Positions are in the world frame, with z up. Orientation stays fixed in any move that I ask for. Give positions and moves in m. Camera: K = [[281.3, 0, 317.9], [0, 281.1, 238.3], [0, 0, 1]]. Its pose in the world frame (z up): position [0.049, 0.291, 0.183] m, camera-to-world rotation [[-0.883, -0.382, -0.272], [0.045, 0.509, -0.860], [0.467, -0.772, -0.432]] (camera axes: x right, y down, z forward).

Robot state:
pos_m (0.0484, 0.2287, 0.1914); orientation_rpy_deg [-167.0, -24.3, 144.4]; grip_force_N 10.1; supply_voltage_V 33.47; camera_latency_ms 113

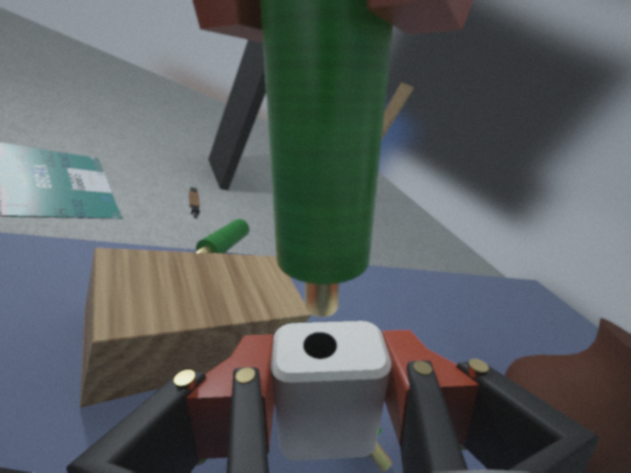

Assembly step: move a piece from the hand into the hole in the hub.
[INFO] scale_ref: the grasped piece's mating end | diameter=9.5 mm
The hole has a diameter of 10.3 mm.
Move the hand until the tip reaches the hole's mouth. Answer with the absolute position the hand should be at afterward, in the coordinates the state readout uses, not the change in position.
(0.0415, 0.2294, 0.1773)
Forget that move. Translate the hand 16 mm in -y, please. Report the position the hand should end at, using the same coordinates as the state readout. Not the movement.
(0.0484, 0.2127, 0.1914)
